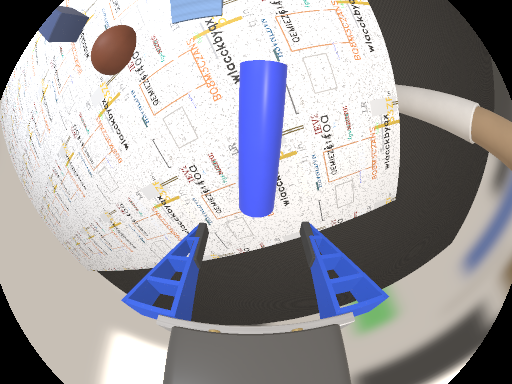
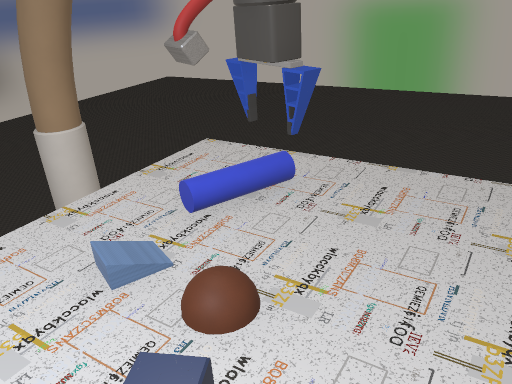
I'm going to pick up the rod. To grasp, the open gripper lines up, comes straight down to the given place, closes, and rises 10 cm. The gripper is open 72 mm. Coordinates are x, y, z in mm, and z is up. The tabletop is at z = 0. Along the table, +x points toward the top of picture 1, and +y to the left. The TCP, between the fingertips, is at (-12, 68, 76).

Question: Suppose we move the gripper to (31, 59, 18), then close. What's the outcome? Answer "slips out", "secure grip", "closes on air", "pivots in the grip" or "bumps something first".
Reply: secure grip

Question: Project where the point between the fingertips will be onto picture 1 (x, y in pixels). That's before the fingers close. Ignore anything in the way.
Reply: (263, 148)
